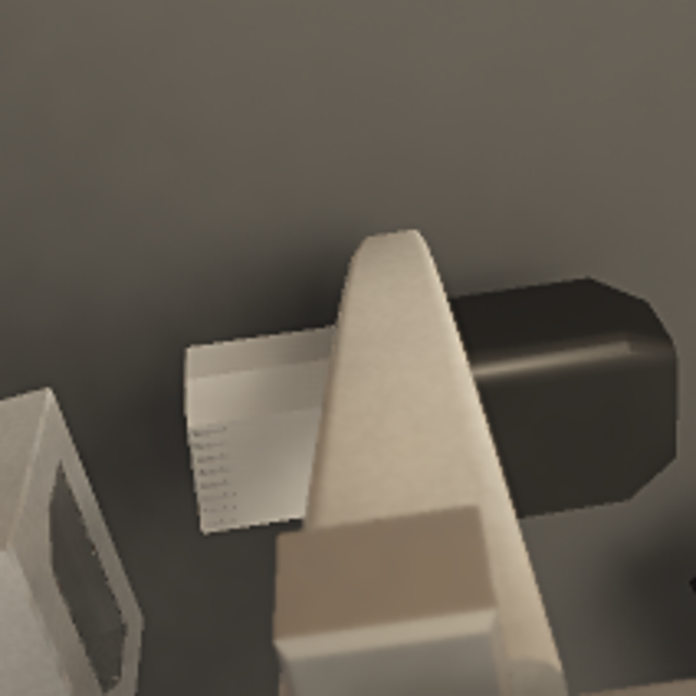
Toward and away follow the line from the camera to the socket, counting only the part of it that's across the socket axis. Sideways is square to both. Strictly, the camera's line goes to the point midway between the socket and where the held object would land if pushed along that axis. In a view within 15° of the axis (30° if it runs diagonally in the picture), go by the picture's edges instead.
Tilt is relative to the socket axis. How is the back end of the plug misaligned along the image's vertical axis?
Tilted down
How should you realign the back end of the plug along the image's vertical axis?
Tilt it up
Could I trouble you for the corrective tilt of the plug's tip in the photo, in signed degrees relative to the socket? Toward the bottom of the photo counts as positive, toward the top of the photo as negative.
+6°
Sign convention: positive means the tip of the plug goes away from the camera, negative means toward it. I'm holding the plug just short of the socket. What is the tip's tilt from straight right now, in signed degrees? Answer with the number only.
-9
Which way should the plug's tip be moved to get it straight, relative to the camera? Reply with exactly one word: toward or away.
away
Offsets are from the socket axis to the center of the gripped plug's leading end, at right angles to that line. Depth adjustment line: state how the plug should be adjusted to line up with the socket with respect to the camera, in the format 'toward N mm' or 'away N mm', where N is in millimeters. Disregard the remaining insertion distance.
toward 11.4 mm
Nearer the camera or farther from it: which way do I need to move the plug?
Nearer the camera.
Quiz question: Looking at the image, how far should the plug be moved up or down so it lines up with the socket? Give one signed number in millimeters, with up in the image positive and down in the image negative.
-9.3 mm
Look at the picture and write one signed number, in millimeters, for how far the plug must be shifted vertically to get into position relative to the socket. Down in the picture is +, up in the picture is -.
+9.3 mm
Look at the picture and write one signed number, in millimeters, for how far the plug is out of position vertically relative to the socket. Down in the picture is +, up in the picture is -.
-9.3 mm
